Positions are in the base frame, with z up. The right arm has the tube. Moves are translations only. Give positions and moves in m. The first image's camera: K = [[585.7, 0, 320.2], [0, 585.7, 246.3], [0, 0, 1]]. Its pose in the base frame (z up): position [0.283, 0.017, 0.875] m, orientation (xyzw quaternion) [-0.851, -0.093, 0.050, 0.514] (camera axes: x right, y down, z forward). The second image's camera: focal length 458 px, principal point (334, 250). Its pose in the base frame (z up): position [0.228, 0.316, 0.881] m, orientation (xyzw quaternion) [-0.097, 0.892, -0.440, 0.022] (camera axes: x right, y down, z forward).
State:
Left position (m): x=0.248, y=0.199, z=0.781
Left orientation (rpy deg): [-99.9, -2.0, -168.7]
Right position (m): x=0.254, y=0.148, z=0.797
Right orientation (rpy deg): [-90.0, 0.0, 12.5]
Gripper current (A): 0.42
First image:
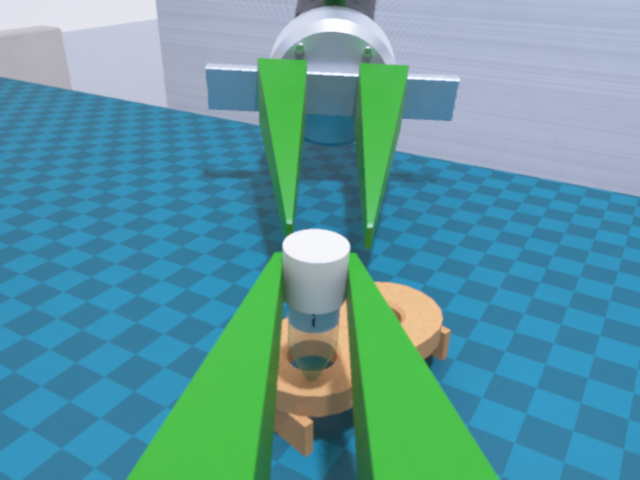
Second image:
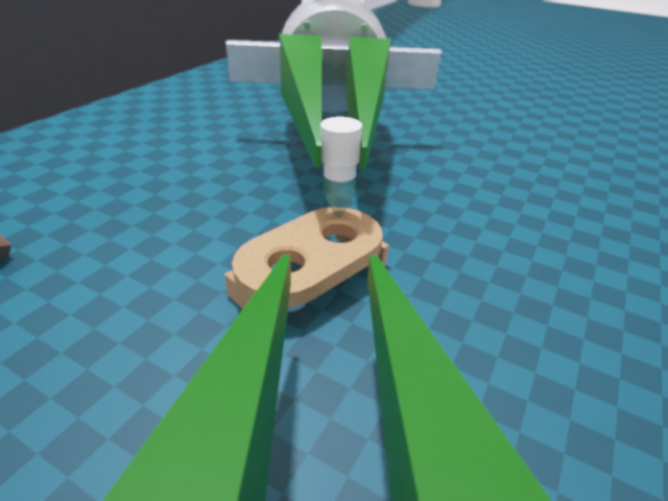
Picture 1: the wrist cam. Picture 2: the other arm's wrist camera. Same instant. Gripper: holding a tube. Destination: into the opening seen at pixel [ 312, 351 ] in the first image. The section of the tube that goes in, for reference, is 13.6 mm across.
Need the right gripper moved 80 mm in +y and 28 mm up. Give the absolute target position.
x=0.254, y=0.228, z=0.825
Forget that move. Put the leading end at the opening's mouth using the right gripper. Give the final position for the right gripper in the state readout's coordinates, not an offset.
x=0.252, y=0.160, z=0.797
